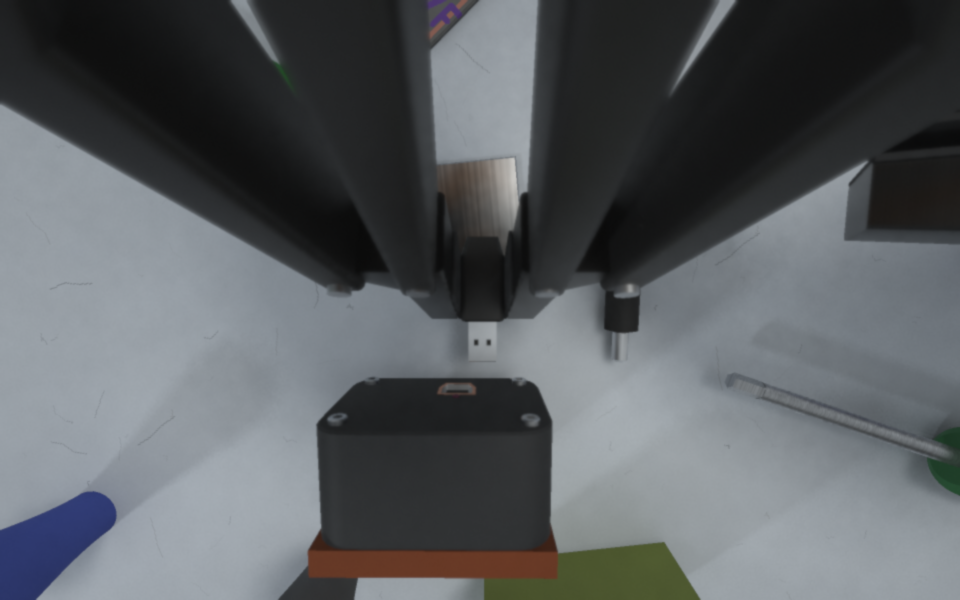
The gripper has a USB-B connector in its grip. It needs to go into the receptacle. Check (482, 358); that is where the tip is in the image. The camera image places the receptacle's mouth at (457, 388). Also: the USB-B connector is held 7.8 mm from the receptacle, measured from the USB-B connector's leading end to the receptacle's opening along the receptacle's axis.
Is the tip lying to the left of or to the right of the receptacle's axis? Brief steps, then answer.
Tip at (482, 358), receptacle at (457, 388)
Gap along the axis ≈ 7.8 mm
Pushed straight in, it lands at (482, 383)
Its miss has a component of 25.1 px right
Scale that way ≈ 3.39 px/mm
Offset = 25.1 / 3.39 = 7.4 mm
Answer: right
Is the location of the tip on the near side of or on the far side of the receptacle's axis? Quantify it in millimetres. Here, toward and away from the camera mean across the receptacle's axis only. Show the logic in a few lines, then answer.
Tip at (482, 358), receptacle at (457, 388)
Gap along the axis ≈ 7.8 mm
Pushed straight in, it lands at (482, 383)
Its miss has a component of 4.6 px to the far side
Scale that way ≈ 1.08 px/mm
Offset = 4.6 / 1.08 = 4.3 mm
Answer: far side, 4.3 mm
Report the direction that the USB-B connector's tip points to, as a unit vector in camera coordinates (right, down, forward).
[0.00, 0.99, 0.11]
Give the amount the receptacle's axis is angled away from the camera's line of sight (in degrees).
71°
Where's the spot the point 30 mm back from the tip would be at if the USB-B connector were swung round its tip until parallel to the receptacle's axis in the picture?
(482, 257)
